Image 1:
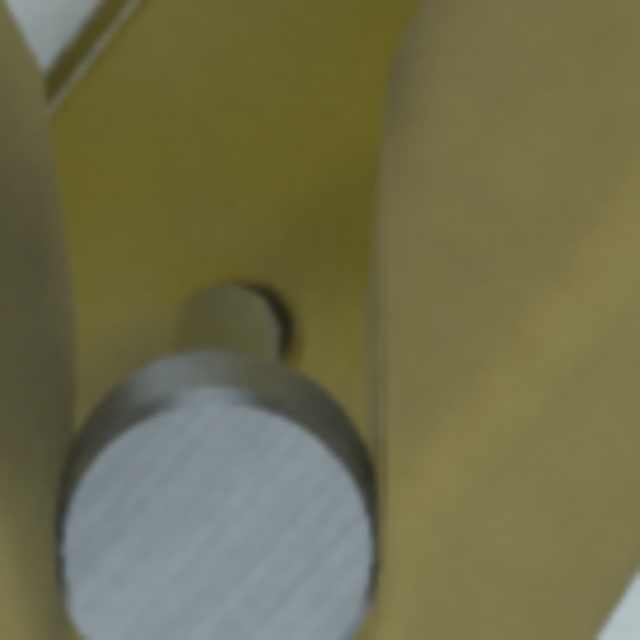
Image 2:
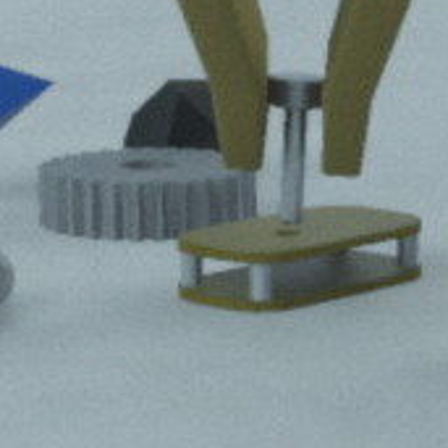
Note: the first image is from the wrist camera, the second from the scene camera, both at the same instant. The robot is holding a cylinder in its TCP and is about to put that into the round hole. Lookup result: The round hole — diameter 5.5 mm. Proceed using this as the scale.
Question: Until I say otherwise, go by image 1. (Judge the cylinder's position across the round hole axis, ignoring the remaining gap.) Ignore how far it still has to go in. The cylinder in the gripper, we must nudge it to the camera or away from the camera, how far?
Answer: Away from the camera, 1.2 mm.
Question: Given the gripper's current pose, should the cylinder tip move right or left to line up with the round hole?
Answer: Right
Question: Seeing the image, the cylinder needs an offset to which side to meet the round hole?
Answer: The right
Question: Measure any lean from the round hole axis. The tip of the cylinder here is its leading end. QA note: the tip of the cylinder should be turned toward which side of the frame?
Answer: Left
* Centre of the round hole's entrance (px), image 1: (242, 340)
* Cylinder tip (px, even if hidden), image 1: (224, 333)
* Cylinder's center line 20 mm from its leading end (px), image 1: (220, 459)
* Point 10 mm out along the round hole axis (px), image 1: (253, 399)
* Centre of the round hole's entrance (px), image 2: (286, 232)
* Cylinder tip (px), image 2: (290, 222)
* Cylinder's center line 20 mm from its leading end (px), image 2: (295, 131)
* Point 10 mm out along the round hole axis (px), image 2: (286, 187)
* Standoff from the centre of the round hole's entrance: 2.5 mm
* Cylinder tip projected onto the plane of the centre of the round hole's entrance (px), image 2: (290, 233)
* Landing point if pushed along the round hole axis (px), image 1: (221, 319)
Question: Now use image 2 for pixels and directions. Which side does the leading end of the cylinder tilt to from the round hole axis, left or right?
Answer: Left
